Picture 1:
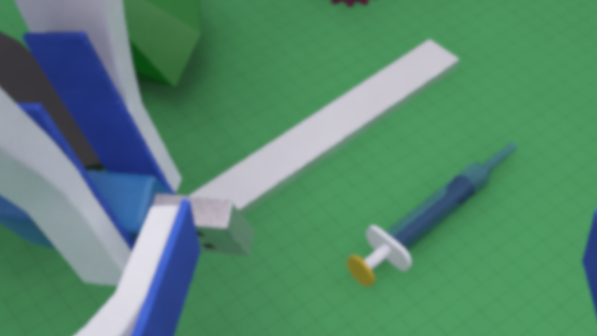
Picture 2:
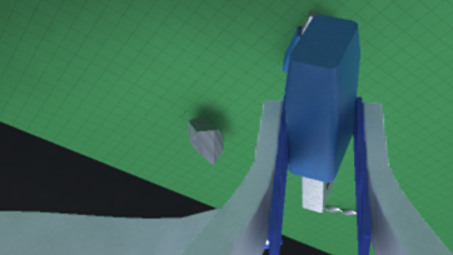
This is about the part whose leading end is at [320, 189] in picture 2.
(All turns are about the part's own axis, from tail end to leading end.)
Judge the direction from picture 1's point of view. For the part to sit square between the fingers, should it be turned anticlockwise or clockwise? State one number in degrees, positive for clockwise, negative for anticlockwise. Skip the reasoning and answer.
16.8
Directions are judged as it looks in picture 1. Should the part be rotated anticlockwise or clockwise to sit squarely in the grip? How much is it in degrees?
16.8° clockwise
